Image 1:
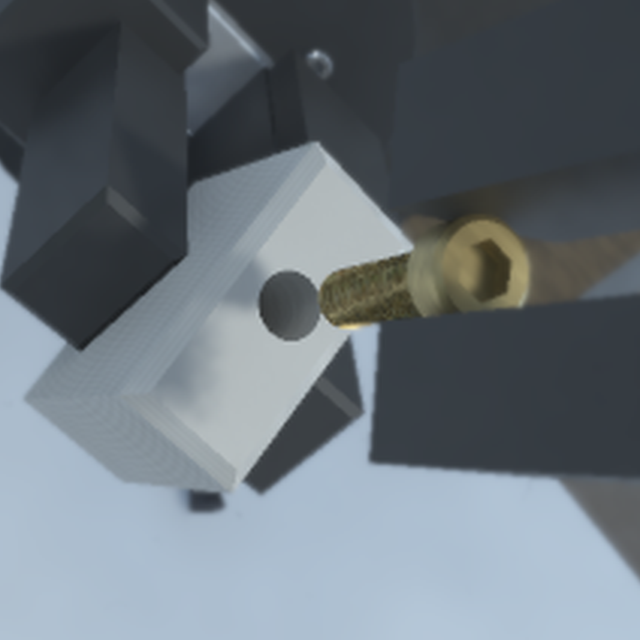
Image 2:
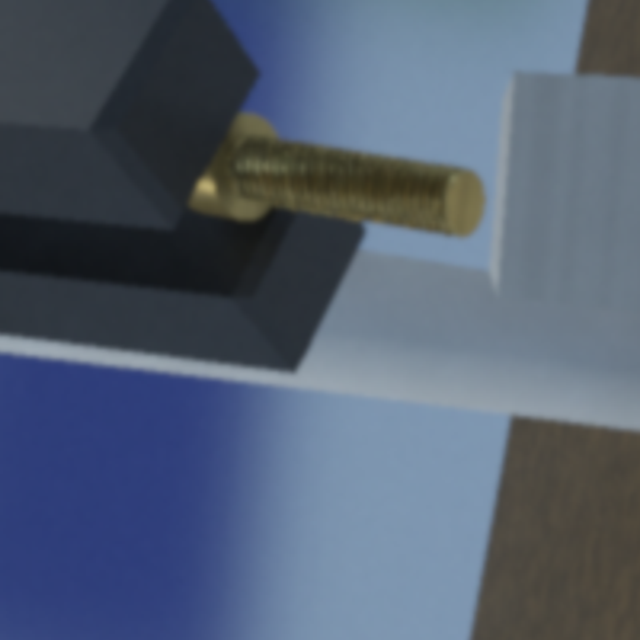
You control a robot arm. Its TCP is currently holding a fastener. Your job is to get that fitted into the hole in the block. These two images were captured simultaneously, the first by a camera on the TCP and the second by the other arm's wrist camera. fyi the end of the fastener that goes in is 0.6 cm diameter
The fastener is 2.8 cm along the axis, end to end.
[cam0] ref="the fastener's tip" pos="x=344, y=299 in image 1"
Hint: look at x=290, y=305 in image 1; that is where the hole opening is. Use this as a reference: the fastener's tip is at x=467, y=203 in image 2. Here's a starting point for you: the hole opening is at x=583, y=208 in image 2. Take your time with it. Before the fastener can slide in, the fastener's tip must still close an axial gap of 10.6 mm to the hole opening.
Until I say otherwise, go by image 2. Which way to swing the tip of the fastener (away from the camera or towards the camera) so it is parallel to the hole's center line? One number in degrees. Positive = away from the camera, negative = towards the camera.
+3

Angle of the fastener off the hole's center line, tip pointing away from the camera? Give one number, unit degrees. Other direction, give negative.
-3

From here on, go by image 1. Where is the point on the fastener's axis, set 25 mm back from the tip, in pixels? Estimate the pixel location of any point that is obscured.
x=467, y=274

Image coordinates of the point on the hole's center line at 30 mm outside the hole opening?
x=445, y=283

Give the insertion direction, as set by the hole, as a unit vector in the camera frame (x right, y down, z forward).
[-0.53, -0.09, 0.84]

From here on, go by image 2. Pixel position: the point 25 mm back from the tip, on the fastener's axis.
x=231, y=164

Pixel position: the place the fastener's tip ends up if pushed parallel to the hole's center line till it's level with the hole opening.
x=581, y=213

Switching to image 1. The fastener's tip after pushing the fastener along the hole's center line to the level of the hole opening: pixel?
x=295, y=306

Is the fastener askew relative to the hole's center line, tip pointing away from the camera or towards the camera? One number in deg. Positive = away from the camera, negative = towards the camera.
+4

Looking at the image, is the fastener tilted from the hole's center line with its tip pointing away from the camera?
yes
